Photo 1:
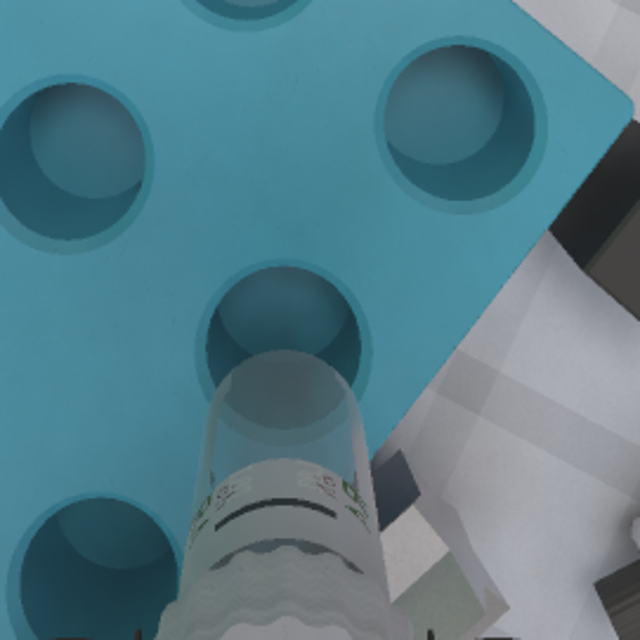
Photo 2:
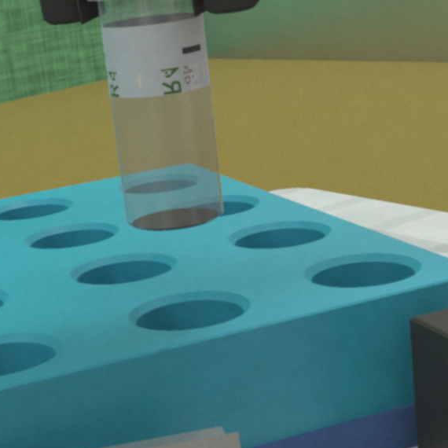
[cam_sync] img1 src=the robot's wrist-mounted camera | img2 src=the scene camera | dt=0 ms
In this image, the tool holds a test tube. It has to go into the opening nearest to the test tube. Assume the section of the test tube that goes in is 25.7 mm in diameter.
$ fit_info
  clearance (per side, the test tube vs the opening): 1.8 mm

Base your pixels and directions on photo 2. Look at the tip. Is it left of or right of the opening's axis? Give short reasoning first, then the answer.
Tip at (175, 219), opening at (189, 309)
Gap along the axis ≈ 25.8 mm
Pushed straight in, it lands at (186, 312)
Its miss has a component of 3.0 px left
Scale that way ≈ 3.71 px/mm
Offset = 3.0 / 3.71 = 0.8 mm
Final answer: Left
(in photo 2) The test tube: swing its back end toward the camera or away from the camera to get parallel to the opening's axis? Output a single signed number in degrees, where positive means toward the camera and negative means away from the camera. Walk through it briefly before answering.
If it were straight, the test tube would be seen about 77° from end-on
It's seen about 76° from end-on
Its back end leans 77 - 76 = 1° toward the camera, so its tip points away from the camera
Final answer: -1
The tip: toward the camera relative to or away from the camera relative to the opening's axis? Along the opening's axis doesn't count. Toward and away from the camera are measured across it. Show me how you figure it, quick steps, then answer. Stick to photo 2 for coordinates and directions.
Photo 2: tip at (175, 219), opening at (189, 309)
Photo 1: tip at (283, 430), opening at (283, 351)
Let g be the gap along the axis, d the offset away from photo 2's camera, and s the offset to the right in photo 2
s ≈ -0.8 mm
In photo 2 it looks 24.2 mm out along the axis: 0.95 g + 0.3 d = 24.2
In photo 1 it looks 11.3 mm out along the axis: 0.37 g - 0.8 d - 0.47 s = 11.3
Solving: g = 26.0 mm, d = -1.6 mm
Final answer: Toward
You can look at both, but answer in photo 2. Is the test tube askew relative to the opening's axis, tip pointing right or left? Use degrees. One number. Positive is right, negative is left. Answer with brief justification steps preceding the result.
Tip at (175, 219)
50 mm back along its center line: (152, 26)
If it were straight, that would be at (152, 26)
The difference has a component of 0.2 px left
At about 3.98 px/mm, that's 0.2 / 3.98 = 0.1 mm
Its back end leans asin(0.1 / 50) = 0° that way
Final answer: 0
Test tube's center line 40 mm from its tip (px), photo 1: (284, 592)
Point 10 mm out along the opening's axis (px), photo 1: (283, 375)
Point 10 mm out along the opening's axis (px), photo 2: (185, 274)
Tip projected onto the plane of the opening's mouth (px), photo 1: (283, 361)
